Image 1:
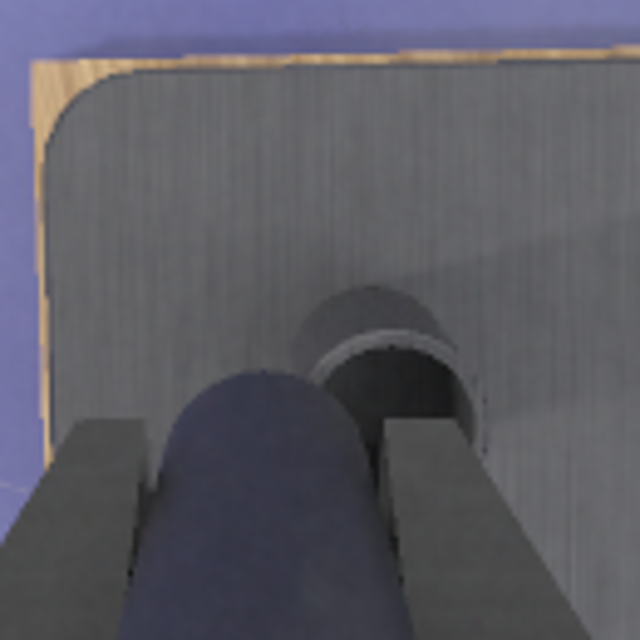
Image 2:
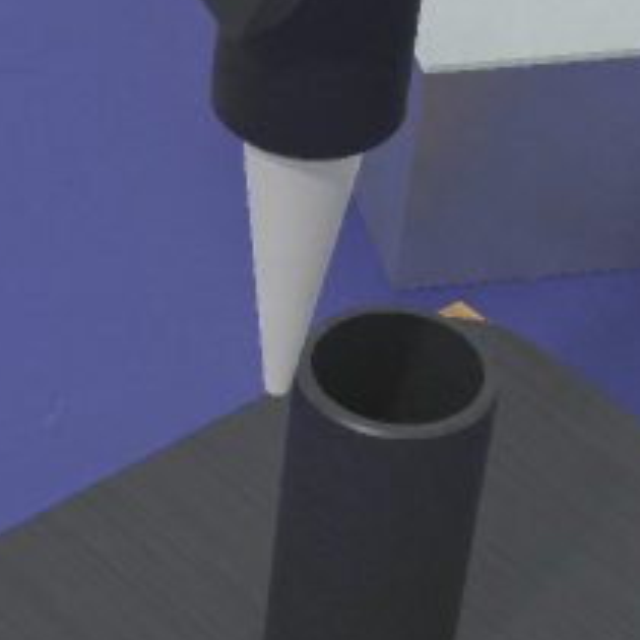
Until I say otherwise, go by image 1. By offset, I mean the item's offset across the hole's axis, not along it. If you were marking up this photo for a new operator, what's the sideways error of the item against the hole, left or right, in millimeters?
Left, 12 mm

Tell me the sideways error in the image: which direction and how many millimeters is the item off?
Left, 12 mm

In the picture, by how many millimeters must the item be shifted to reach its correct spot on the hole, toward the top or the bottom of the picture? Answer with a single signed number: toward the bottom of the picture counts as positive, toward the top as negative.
+3 mm

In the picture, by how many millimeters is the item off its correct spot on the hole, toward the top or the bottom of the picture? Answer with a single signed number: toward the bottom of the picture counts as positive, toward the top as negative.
-3 mm
